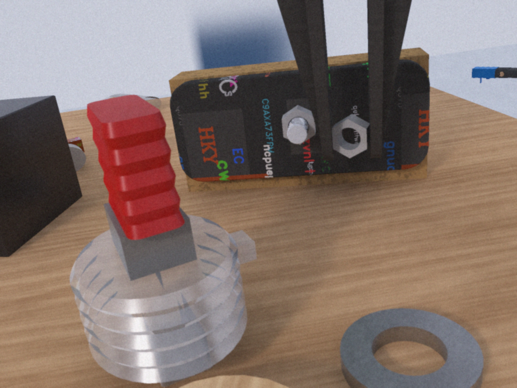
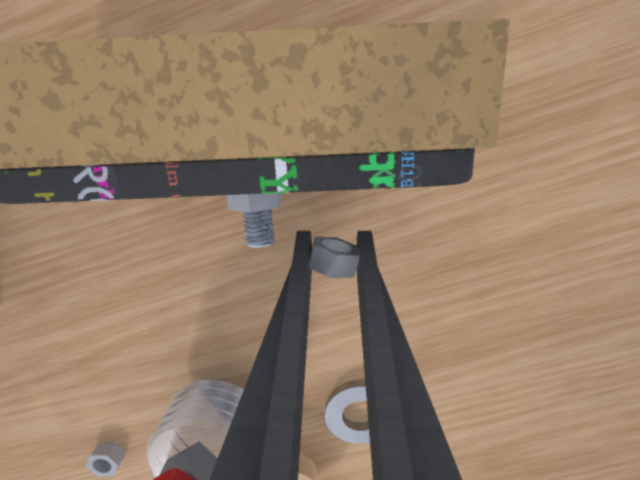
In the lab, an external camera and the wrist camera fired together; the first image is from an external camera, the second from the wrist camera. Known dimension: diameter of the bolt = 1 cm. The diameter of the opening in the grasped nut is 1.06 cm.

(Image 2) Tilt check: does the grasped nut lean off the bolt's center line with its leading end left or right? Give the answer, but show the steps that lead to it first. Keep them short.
Leading end at (336, 245)
10 mm back along its center line: (330, 271)
If it were straight, that would be at (338, 271)
The difference has a component of 7.4 px left
At about 2.8 px/mm, that's 7.4 / 2.8 = 2.6 mm
Its back end leans asin(2.6 / 10) = 15° that way, so its leading end points right
=> Right
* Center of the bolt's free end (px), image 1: (297, 134)
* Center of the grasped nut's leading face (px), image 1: (353, 133)
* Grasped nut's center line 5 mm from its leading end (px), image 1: (350, 136)
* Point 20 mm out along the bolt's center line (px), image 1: (294, 147)
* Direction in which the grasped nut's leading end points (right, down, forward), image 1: [0.39, -0.41, 0.82]
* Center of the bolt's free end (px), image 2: (260, 242)
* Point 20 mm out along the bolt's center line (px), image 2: (266, 295)
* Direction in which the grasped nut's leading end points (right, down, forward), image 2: [0.23, -0.92, -0.32]
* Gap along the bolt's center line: 2.2 mm
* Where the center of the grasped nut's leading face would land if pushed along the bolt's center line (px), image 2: (336, 239)
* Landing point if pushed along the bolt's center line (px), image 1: (352, 131)
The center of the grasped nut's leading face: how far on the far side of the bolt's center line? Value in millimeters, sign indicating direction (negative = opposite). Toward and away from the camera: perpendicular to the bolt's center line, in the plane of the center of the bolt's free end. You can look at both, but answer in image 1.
-1.2
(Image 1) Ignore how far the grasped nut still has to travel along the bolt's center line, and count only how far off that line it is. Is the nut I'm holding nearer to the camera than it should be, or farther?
It's nearer than it should be.
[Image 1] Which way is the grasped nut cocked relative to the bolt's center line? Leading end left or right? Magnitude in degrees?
15° right
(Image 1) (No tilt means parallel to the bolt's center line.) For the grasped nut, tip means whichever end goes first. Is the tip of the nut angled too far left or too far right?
Too far right
